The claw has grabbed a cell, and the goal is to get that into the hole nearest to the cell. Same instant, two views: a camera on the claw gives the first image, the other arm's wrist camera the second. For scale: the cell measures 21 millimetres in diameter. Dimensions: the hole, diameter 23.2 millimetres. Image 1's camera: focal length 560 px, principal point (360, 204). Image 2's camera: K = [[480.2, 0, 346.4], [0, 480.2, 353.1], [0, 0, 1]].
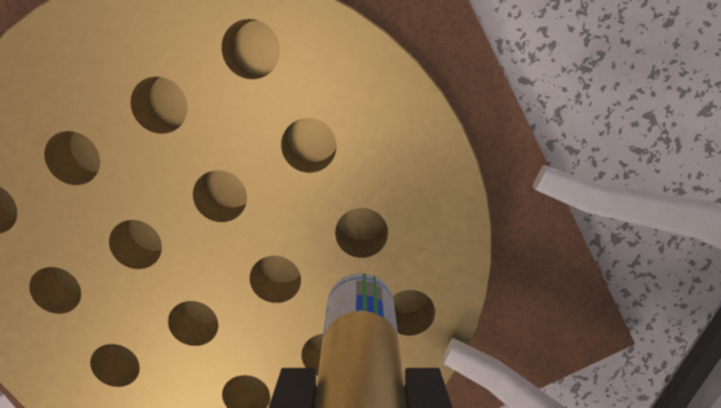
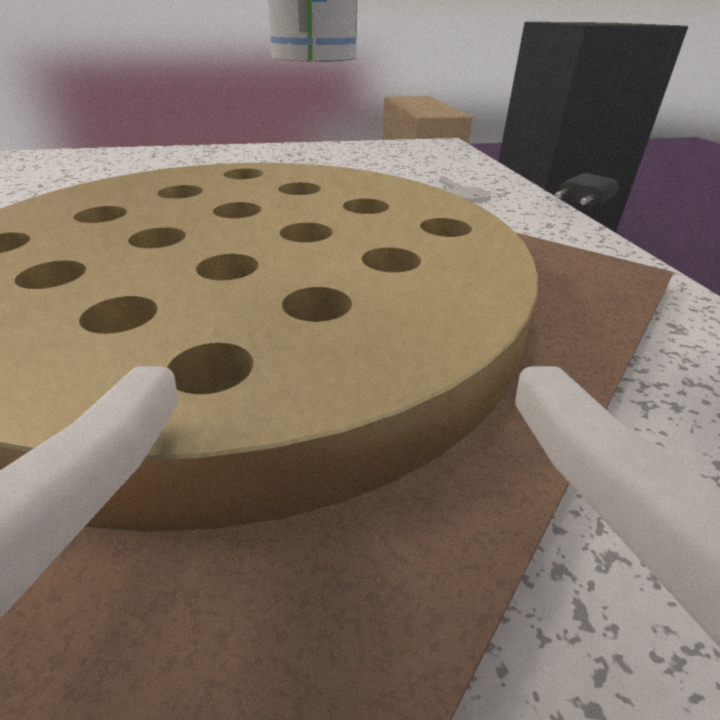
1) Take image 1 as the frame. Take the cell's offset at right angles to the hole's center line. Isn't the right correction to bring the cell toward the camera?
No
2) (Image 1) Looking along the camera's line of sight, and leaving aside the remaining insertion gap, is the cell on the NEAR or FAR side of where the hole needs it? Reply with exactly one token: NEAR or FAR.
NEAR
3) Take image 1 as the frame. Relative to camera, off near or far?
Near
